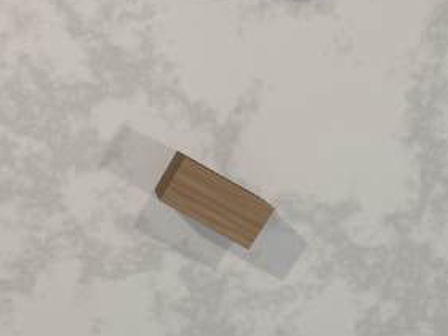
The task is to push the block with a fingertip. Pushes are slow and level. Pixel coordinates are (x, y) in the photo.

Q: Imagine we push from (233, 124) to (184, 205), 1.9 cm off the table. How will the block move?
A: It slides, and turns counterclockwise by about 55° (seen from above).
